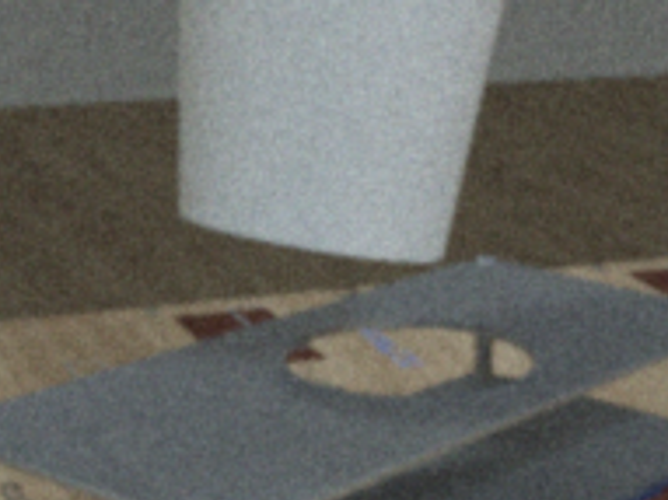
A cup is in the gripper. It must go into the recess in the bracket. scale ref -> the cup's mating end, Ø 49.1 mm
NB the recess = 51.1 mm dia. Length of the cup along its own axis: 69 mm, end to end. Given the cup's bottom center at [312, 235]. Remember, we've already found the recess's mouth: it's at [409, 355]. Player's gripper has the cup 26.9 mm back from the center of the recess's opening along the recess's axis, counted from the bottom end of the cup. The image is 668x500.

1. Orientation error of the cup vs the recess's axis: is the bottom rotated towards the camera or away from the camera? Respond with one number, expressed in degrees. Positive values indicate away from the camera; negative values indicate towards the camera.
-8
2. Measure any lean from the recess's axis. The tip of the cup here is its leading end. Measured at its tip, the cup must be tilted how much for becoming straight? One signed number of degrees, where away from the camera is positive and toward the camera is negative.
+8°
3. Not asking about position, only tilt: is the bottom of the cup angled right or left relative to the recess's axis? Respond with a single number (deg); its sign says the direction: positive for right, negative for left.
-9
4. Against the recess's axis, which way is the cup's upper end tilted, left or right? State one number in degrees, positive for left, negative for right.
-9
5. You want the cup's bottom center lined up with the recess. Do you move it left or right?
Right
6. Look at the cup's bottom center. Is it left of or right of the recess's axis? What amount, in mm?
18 mm left
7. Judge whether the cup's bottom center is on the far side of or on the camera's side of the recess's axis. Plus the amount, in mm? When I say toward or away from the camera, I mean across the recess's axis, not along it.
Unclear from this view: somewhere between 20 mm to the camera's side and 9 mm to the camera's side. I'd look again from closer, or from another side.
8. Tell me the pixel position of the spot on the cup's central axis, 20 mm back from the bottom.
[326, 120]
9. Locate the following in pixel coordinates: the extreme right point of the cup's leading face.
[441, 257]
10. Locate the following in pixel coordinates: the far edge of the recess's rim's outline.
[406, 319]
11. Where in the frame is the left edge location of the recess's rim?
[284, 355]
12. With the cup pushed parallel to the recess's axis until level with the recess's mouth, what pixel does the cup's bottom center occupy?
[317, 377]
